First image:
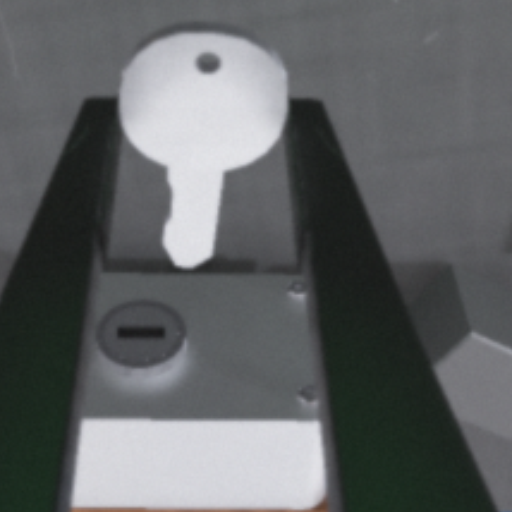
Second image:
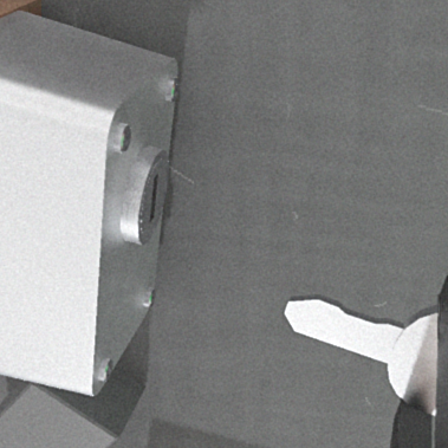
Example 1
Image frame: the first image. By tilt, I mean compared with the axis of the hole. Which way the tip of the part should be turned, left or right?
It should be turned to the right.

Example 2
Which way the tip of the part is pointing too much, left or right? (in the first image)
It points too much to the left.

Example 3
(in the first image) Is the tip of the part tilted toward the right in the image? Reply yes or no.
no

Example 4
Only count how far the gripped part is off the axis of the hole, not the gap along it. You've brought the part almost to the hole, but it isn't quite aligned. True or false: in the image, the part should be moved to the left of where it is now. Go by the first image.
True

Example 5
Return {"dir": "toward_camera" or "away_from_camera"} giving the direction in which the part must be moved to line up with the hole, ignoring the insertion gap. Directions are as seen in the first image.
{"dir": "away_from_camera"}

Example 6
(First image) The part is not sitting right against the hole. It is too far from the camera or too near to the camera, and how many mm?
Too near to the camera, by 11 mm.
